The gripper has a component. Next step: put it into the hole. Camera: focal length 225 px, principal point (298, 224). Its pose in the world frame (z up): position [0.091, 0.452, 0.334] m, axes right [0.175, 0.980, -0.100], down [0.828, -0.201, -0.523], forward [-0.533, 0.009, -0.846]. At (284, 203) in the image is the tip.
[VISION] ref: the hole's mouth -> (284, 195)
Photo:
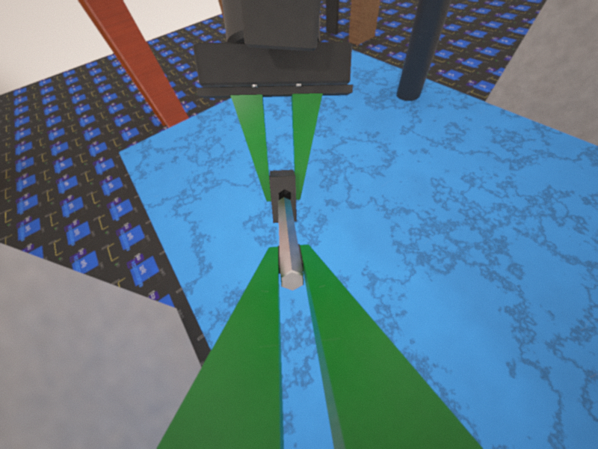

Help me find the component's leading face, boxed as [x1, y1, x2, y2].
[278, 198, 290, 209]

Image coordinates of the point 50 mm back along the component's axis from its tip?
(287, 234)

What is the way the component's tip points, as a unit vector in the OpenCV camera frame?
[-0.10, -0.45, 0.89]

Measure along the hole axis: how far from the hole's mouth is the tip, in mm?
Hard to tell from this far: roughly 5 to 27 mm. A closer look would settle it.

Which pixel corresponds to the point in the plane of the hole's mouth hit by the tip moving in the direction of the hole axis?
(283, 194)

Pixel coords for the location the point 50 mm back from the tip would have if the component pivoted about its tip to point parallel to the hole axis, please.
(287, 232)

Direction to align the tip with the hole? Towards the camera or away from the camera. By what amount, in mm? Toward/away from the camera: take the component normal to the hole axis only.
away, 1.3 mm

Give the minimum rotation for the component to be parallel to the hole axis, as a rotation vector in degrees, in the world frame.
[0, -1, 0]

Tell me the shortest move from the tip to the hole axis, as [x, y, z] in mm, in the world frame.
[0.7, 1.1, -1.2]

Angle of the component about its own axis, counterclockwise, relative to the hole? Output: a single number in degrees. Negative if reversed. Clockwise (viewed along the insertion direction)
0.0

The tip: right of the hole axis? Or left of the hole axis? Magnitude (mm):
left, 1.3 mm

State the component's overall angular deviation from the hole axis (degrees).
1.3°
